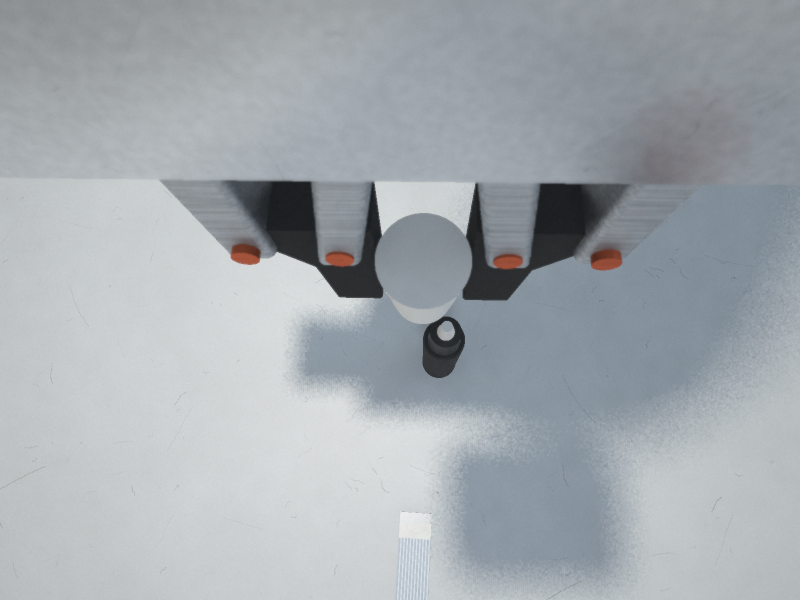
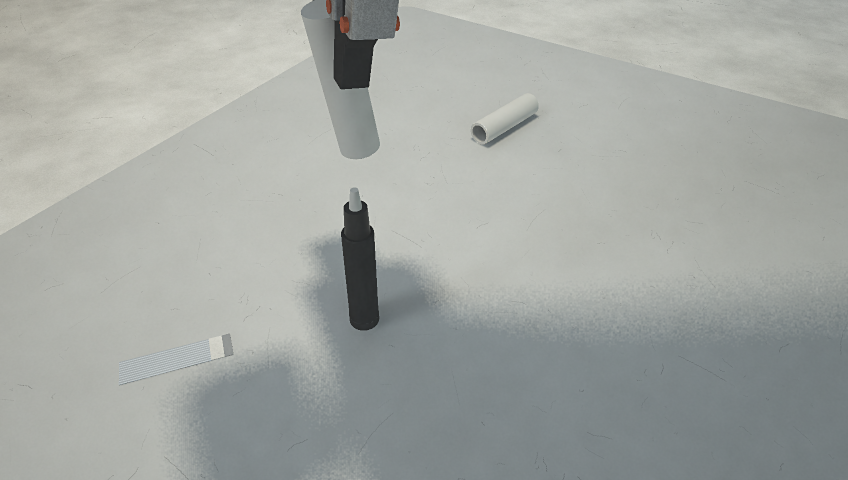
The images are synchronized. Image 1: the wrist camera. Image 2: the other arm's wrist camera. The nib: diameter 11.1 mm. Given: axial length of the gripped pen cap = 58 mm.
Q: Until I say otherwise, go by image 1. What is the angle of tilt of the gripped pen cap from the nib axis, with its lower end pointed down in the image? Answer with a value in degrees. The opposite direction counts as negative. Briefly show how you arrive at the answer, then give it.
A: Lower end at (422, 294)
50 mm back along its center line: (423, 267)
If it were straight, that would be at (423, 226)
The difference has a component of 40.1 px down in the image
At about 5.2 px/mm, that's 40.1 / 5.2 = 7.7 mm
Its rear end leans asin(7.7 / 50) = 9° that way, so its lower end points up in the image
Answer: -9
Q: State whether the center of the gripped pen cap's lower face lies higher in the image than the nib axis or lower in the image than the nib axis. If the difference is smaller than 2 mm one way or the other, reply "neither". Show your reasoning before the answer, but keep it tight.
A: Lower end at (422, 294), nib at (447, 326)
Gap along the axis ≈ 14.6 mm
Pushed straight on, it lands at (422, 306)
Its miss has a component of 19.7 px up in the image
Scale that way ≈ 3.27 px/mm
Offset = 19.7 / 3.27 = 6.0 mm
Answer: higher
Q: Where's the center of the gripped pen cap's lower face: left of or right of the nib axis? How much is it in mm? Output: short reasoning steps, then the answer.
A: Lower end at (422, 294), nib at (447, 326)
Gap along the axis ≈ 14.6 mm
Pushed straight on, it lands at (422, 306)
Its miss has a component of 24.4 px left
Scale that way ≈ 3.35 px/mm
Offset = 24.4 / 3.35 = 7.3 mm
Answer: 7.3 mm left
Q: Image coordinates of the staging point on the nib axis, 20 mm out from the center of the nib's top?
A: (450, 311)
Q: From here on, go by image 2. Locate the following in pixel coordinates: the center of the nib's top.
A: (354, 189)
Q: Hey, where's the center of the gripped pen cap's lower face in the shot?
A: (360, 146)
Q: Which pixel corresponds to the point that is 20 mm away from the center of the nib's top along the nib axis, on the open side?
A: (350, 148)
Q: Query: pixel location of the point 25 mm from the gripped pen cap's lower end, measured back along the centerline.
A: (346, 92)
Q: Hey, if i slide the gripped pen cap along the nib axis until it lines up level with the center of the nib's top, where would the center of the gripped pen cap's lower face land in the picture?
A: (362, 176)
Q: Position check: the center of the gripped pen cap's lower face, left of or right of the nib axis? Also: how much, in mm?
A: 3.7 mm right
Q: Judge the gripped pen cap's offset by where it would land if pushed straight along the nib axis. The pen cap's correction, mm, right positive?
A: -3.7 mm
